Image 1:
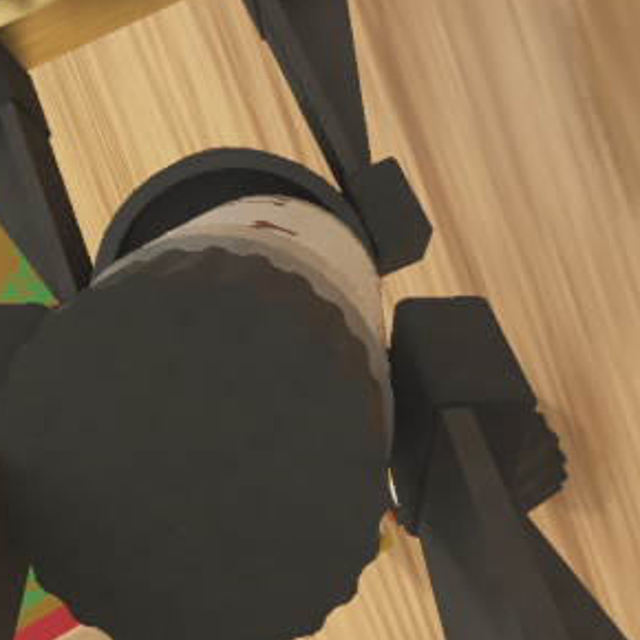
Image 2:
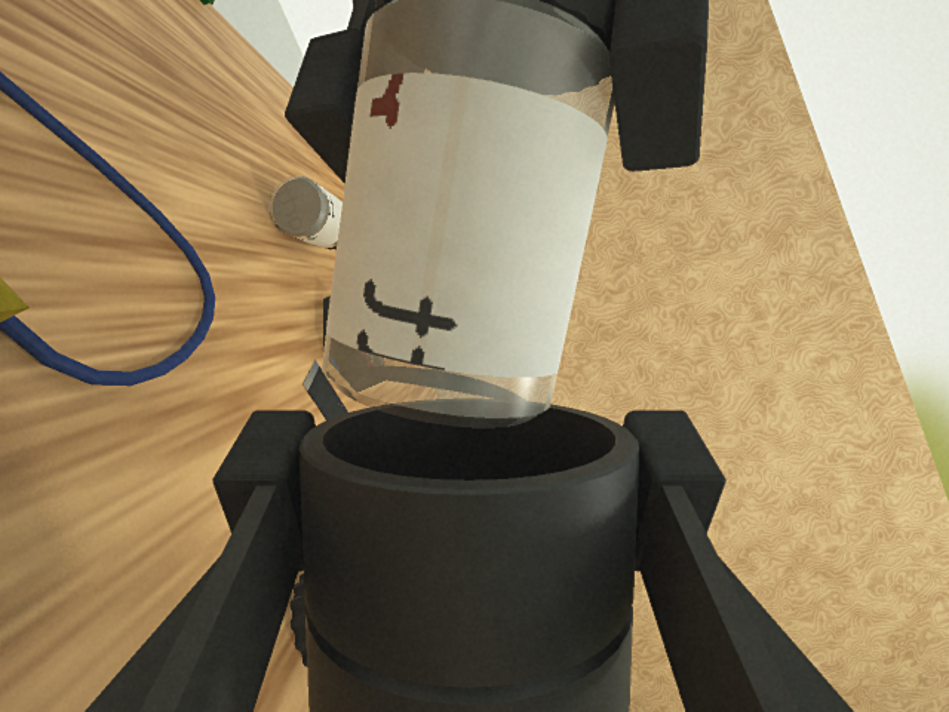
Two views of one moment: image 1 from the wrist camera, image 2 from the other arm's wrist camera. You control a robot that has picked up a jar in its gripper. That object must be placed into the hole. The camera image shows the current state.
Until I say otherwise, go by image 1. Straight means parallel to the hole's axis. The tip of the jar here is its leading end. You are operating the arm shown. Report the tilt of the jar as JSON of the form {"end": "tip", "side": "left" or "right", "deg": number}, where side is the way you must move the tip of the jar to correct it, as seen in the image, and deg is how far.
{"end": "tip", "side": "left", "deg": 11}
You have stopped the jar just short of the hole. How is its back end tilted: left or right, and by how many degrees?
Left, 11°
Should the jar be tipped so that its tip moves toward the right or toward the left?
Its tip should move toward the left.
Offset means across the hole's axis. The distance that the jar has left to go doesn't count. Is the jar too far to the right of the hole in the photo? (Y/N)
Y
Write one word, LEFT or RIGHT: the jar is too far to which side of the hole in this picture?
RIGHT
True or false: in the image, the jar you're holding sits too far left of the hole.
False
